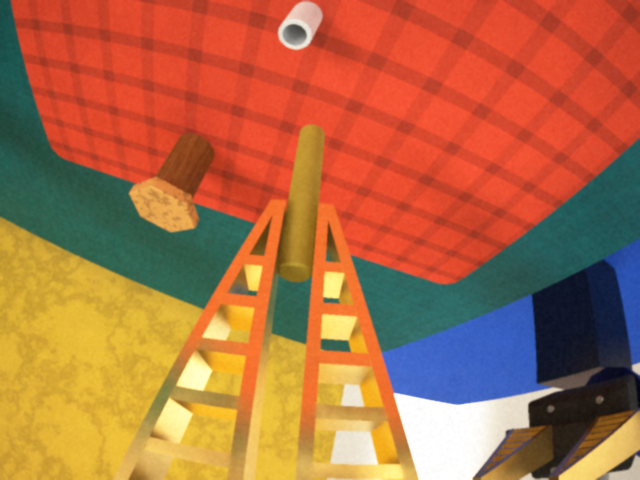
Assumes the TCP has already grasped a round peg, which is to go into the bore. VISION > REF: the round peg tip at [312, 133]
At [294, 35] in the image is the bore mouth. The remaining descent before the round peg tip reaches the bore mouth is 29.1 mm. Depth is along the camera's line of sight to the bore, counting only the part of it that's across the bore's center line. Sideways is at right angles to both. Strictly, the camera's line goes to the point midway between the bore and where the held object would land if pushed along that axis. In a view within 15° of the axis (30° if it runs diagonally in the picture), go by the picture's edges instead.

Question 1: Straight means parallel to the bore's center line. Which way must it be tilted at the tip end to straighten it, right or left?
right

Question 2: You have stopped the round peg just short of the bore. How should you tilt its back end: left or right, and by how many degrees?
Left, 5°

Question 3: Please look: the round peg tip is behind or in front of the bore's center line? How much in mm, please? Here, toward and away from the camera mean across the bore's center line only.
Behind, 21 mm

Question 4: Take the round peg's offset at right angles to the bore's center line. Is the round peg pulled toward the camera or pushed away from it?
pushed

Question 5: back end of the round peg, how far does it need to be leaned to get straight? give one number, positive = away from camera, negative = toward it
+6°

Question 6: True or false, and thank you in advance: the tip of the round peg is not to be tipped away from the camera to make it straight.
True

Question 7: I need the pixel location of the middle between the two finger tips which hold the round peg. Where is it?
[301, 213]

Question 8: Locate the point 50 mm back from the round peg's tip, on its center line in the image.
[299, 236]

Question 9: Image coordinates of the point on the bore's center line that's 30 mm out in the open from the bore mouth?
[273, 70]

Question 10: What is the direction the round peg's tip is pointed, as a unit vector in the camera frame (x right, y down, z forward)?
[0.06, -0.79, 0.61]

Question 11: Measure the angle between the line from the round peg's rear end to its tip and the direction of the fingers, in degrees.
0°

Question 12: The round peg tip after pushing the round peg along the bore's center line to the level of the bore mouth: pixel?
[325, 93]
